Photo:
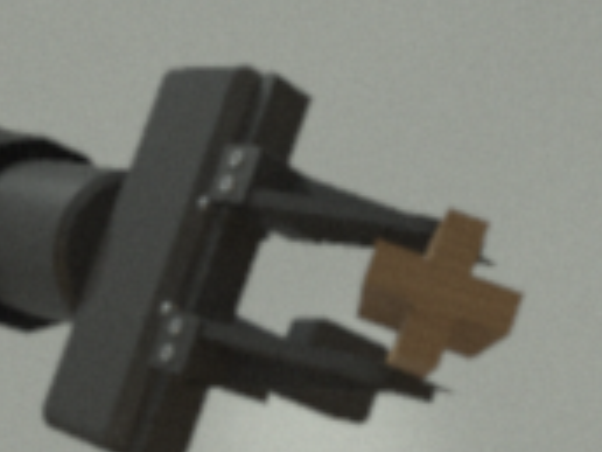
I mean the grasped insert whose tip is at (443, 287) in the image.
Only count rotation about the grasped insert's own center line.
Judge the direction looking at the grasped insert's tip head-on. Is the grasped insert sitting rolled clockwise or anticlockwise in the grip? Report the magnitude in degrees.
clockwise, 1 degree
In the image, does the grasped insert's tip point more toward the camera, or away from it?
toward
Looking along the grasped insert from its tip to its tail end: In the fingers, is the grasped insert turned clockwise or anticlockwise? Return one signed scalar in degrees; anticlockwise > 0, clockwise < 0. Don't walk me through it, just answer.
-1
